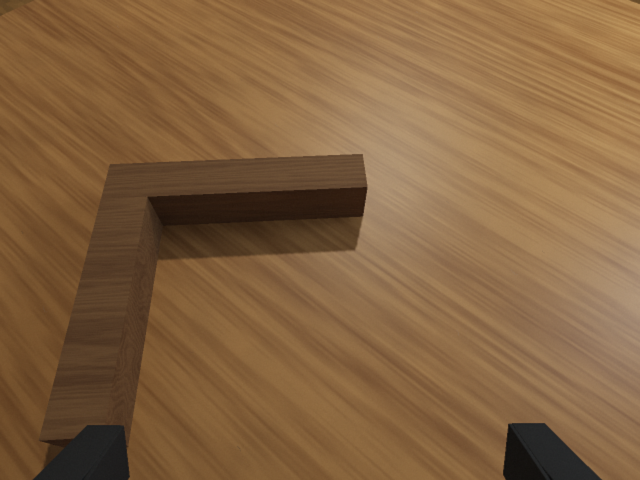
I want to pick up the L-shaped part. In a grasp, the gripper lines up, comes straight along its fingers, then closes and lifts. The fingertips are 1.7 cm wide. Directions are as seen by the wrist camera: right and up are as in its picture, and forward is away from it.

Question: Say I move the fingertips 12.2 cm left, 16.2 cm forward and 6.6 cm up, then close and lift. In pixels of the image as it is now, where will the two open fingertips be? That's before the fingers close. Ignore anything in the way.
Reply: (49, 229) and (214, 229)

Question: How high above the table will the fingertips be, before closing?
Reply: 1.0 cm

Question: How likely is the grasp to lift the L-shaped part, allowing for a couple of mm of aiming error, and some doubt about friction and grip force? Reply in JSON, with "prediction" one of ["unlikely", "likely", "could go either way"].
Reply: {"prediction": "likely"}

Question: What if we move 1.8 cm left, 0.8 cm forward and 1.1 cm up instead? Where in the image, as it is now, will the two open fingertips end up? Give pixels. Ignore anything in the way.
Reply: (79, 400) and (434, 399)

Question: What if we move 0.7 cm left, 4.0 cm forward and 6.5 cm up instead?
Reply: (154, 226) and (440, 225)

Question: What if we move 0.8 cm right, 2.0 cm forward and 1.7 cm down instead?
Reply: (179, 474) and (505, 472)

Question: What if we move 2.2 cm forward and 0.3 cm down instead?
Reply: (156, 428) and (477, 427)

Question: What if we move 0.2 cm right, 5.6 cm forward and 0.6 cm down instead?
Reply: (191, 399) and (451, 398)
